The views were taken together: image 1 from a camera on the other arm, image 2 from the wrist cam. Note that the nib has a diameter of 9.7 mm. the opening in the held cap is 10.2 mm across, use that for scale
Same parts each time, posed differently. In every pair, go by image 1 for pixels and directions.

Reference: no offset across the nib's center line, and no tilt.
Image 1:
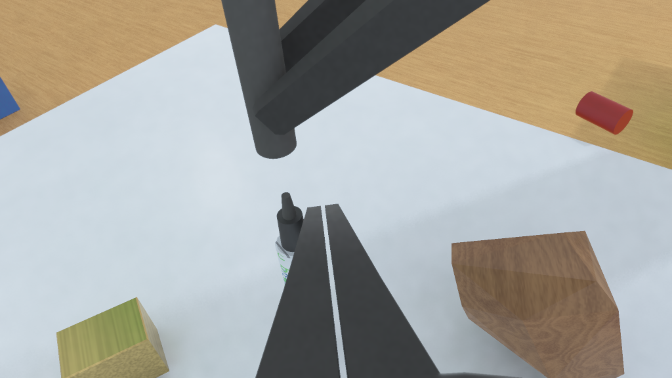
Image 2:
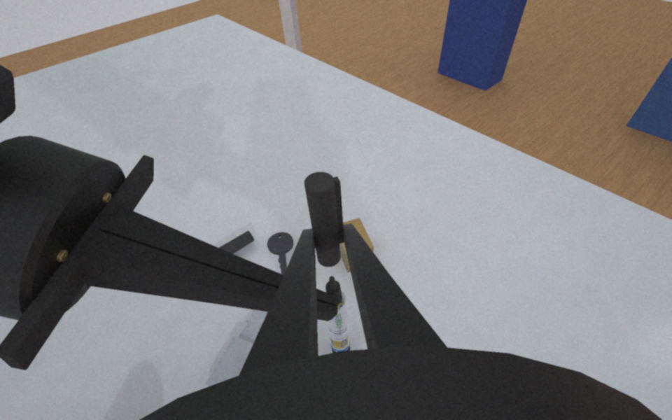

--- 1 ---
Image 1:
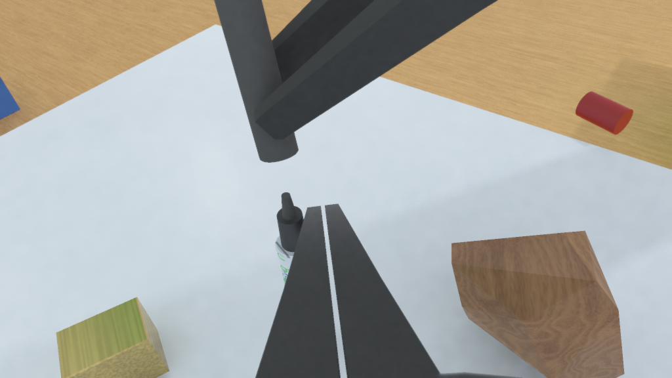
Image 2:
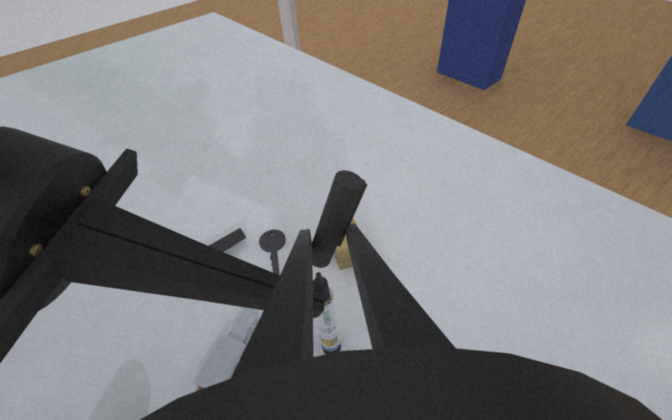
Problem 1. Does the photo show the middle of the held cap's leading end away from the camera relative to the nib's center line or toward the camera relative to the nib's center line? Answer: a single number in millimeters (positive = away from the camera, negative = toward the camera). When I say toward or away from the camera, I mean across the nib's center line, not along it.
1.8
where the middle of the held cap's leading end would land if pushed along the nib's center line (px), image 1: (286, 191)

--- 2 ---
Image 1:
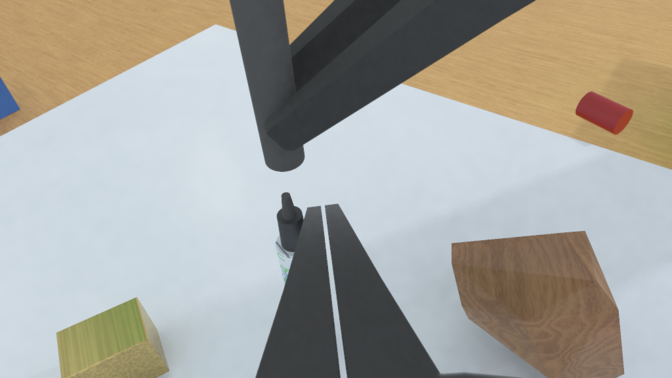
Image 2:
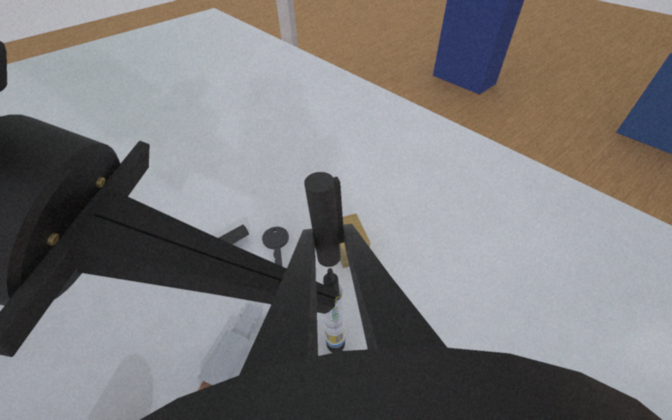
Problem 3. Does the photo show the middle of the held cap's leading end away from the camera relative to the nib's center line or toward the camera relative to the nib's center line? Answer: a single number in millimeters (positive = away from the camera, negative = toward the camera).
0.2
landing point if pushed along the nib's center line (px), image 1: (291, 193)

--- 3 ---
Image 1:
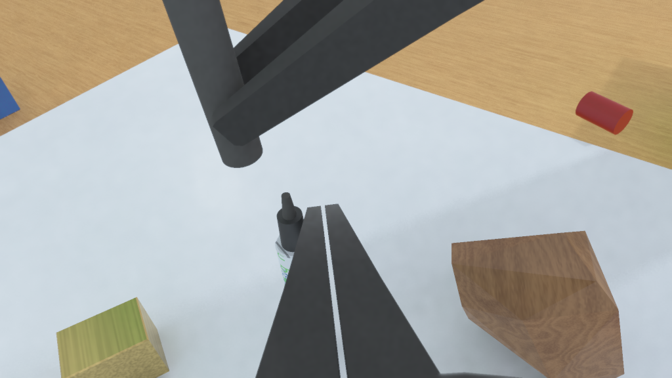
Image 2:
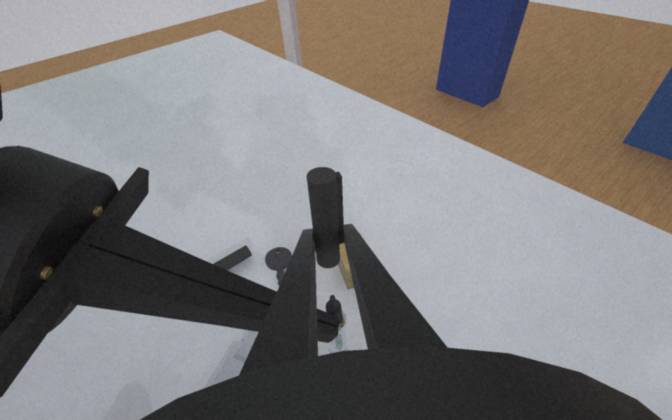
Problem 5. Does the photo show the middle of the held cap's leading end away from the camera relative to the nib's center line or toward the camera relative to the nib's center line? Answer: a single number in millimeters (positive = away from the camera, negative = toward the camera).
-0.4
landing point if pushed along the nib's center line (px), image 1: (255, 203)
